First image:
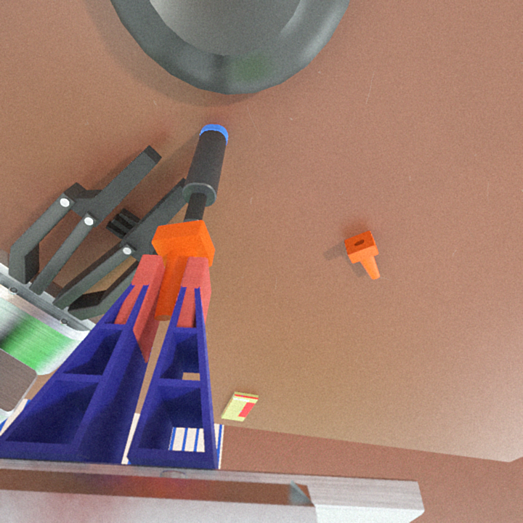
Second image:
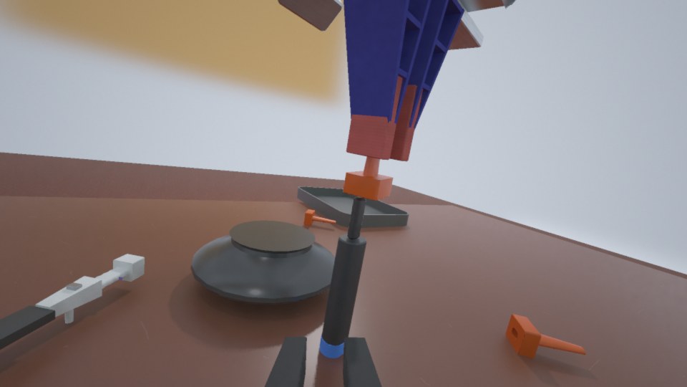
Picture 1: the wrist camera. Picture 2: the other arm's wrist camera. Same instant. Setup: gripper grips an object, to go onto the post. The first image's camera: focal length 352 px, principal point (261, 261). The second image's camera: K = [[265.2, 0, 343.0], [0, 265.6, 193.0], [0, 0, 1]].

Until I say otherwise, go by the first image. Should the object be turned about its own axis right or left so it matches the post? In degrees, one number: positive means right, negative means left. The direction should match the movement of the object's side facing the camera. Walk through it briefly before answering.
Across its leading end, its midline runs from (164, 241) to (209, 235)
Matched to the post, that would run from (163, 237) to (210, 240)
So it's rolled about 13° left
So: 13
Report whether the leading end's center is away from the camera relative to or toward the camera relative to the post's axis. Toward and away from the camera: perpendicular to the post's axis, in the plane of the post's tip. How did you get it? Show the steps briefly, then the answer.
The first image: leading end at (187, 238), post at (191, 225)
The second image: leading end at (367, 194), post at (360, 197)
Let g be the gap along the axis, d the offset away from the first image's camera, and s the offset to the right in the first image
s ≈ -0.5 mm
In the first image it looks 5.7 mm out along the axis: 0.63 g + 0.78 d = 5.7
In the second image it looks 1.9 mm out along the axis: 0.98 g - 0.14 d + 0.11 s = 1.9
Solving: g = 2.7 mm, d = 5.1 mm
So: away
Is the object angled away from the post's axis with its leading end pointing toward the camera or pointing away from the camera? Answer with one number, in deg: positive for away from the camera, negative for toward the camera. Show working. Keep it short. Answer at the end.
If it were straight, the object would be seen about 41° from end-on
It's seen about 42° from end-on
Its back end leans 42 - 41 = 1° away from the camera, so its leading end points toward the camera
So: -1
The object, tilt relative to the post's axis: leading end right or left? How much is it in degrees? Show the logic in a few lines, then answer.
Leading end at (187, 238)
30 mm back along its center line: (169, 296)
If it were straight, that would be at (172, 295)
The difference has a component of 2.3 px left
At about 3.04 px/mm, that's 2.3 / 3.04 = 0.8 mm
Its back end leans asin(0.8 / 30) = 2° that way, so its leading end points right
So: 2° right
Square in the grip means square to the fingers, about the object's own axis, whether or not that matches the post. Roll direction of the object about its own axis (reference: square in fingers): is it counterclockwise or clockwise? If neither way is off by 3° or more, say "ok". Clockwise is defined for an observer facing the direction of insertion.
counterclockwise
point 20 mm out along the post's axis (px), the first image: (182, 259)
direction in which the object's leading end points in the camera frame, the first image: [0.04, -0.69, 0.72]
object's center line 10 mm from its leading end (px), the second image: (370, 172)
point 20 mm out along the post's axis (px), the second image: (368, 155)
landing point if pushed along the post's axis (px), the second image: (366, 199)
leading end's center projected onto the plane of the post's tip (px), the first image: (188, 234)
